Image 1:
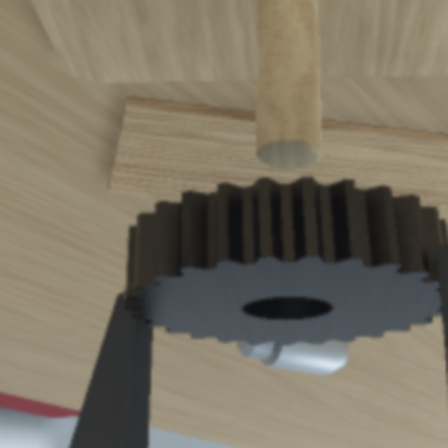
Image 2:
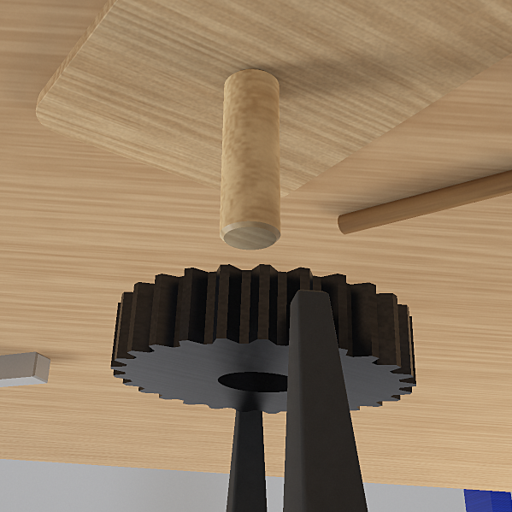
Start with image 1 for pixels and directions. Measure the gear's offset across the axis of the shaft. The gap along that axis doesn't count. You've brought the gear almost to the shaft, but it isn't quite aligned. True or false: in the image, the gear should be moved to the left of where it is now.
False
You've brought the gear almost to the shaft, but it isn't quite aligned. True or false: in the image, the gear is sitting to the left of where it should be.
True
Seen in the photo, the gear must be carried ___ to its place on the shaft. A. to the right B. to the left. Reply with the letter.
A
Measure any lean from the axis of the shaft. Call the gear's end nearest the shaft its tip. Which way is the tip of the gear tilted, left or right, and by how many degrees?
Left, 2.2 degrees
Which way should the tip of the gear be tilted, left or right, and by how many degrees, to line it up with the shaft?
Right, 2.2 degrees
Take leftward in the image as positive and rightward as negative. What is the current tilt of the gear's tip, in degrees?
2.2°
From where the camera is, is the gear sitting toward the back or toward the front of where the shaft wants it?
front
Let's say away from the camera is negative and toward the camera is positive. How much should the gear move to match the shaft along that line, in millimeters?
-1.9 mm
